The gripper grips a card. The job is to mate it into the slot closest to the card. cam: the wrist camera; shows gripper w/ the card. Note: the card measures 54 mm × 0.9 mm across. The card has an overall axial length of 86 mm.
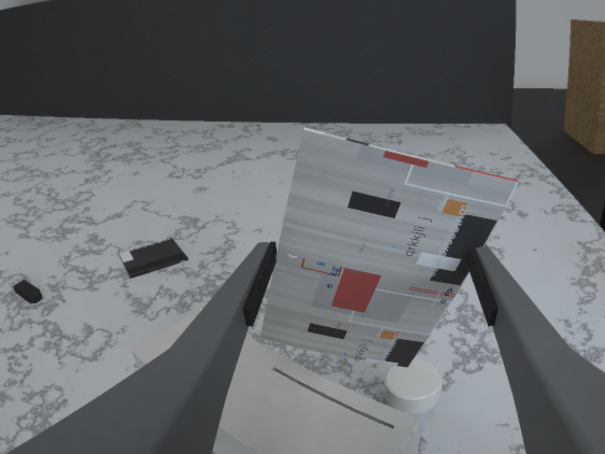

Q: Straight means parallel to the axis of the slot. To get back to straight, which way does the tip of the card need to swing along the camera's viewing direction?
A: Toward the camera

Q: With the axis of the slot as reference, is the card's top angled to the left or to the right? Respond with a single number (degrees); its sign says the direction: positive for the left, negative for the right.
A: -14.2

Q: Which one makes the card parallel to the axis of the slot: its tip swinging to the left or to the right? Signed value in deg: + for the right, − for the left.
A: 14.2

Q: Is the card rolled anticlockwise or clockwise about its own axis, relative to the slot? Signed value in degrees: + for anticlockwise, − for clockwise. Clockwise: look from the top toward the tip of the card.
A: 30.3

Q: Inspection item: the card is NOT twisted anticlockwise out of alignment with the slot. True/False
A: False

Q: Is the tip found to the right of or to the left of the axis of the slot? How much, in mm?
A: Right, 3.6 mm

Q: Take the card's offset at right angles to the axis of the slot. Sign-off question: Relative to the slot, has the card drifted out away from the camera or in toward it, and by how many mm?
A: Out away from the camera, 4.8 mm

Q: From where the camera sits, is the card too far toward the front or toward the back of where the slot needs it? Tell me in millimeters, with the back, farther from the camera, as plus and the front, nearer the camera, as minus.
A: +4.8 mm

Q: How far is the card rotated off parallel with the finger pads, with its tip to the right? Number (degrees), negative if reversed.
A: -15.9

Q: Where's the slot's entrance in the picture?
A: (328, 397)

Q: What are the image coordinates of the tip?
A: (335, 355)

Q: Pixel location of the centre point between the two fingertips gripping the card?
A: (370, 251)

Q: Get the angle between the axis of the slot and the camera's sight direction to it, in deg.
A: 37.7 deg

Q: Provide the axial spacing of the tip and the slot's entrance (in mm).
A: 19.3 mm

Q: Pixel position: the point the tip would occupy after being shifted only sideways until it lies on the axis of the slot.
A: (325, 365)

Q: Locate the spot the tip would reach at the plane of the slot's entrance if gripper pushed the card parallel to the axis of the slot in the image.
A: (337, 387)
